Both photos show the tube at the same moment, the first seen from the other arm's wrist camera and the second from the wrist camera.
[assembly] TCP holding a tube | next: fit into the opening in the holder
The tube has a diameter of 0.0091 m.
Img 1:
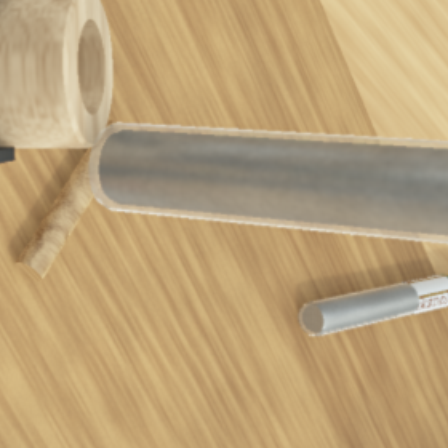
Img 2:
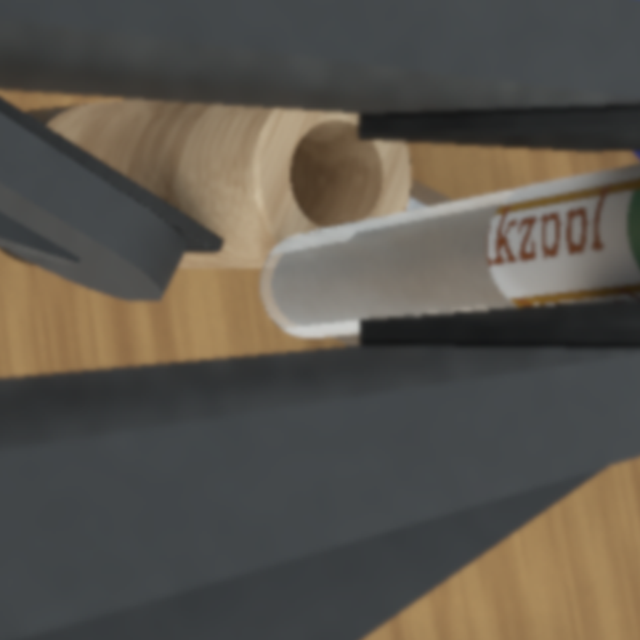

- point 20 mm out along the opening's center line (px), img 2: (478, 169)
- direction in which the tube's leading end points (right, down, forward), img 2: [-0.57, 0.11, 0.81]
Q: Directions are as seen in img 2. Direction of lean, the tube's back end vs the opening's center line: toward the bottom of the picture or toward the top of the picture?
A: up
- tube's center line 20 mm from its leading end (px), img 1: (292, 179)
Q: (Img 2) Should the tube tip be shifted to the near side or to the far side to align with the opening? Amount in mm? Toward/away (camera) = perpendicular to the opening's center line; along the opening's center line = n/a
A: 4.0 mm to the far side
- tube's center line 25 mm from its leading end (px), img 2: (427, 267)
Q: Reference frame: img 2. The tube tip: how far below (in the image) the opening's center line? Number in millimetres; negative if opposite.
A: 9.7
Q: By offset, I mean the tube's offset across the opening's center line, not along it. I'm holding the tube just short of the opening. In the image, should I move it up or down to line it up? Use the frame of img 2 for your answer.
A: up
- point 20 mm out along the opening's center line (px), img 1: (287, 62)
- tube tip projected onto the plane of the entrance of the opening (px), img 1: (98, 165)
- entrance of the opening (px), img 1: (91, 66)
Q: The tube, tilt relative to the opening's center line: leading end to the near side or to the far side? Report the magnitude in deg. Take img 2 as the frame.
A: 12.5 degrees to the far side
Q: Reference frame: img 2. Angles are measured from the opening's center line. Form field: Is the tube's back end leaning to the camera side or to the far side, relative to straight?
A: The back end leans 12.5° to the camera side.
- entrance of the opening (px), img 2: (337, 175)
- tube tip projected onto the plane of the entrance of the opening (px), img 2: (299, 285)
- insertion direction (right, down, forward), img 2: [-0.74, 0.03, 0.68]
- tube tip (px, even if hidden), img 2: (306, 285)
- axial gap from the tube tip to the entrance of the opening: 1.1 mm
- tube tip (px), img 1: (108, 165)
